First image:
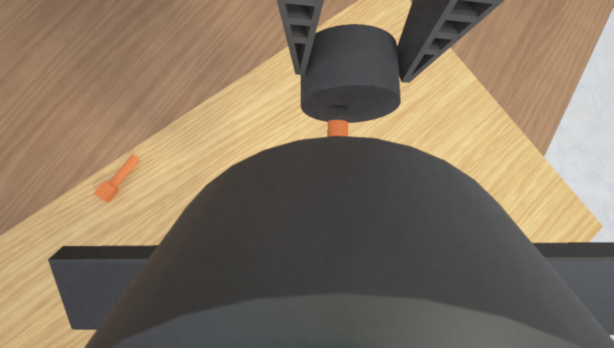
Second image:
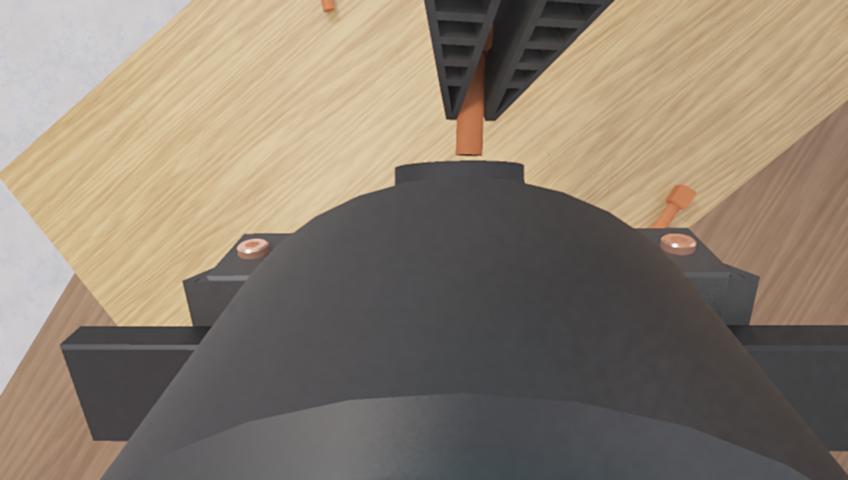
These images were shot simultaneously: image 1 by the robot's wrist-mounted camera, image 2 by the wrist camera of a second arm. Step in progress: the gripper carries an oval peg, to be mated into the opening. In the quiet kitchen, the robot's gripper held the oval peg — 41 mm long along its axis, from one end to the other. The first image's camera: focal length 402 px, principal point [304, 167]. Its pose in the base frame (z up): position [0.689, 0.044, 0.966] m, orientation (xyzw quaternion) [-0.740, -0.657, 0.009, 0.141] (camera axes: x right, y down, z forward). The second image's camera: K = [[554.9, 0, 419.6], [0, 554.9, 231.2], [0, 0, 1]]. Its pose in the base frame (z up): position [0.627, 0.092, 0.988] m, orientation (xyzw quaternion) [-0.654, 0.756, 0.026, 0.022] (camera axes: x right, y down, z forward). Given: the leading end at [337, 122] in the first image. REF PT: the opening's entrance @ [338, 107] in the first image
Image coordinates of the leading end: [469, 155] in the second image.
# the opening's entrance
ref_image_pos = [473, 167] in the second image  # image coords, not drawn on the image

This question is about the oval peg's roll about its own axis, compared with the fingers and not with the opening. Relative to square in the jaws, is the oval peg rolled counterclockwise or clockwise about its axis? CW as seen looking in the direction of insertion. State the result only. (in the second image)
clockwise
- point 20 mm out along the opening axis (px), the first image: [339, 163]
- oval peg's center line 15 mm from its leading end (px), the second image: [470, 101]
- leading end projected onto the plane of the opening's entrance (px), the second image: [469, 168]
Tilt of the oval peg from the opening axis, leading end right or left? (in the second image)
left
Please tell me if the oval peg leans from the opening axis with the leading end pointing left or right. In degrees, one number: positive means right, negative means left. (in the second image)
-2
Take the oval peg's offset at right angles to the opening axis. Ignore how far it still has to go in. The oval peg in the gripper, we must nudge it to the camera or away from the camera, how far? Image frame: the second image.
To the camera, 4.2 mm.
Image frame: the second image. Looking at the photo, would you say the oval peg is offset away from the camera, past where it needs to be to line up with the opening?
Yes
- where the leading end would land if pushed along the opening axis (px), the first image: [337, 112]
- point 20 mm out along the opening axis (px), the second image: [472, 93]
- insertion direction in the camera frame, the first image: [-0.01, -0.97, 0.23]
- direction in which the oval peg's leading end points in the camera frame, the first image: [0.03, -0.97, 0.24]
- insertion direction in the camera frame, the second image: [0.01, 1.00, 0.02]
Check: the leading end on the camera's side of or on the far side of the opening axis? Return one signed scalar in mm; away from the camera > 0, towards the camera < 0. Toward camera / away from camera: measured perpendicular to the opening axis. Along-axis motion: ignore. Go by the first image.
4.4
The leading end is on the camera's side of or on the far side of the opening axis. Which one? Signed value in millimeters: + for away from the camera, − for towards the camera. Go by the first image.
4.4
